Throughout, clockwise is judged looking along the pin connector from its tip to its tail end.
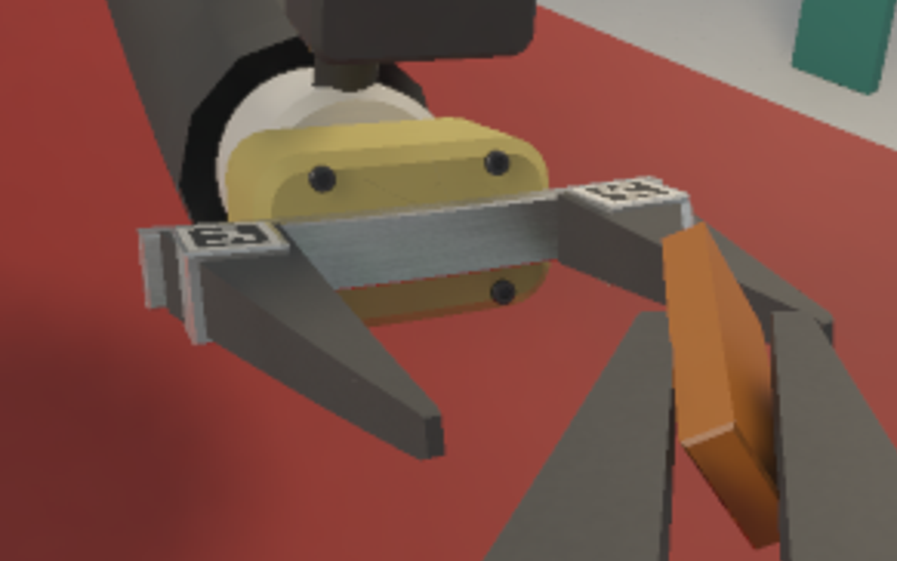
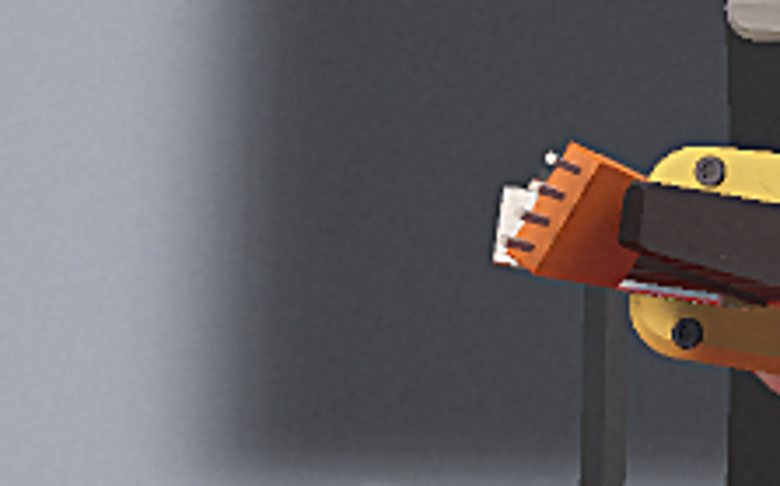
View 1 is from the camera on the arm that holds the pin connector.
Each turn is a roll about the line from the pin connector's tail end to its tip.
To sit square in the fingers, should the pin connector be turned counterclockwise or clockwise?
Counterclockwise
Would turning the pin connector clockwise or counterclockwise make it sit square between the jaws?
Counterclockwise
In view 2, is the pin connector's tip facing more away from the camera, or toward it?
Toward
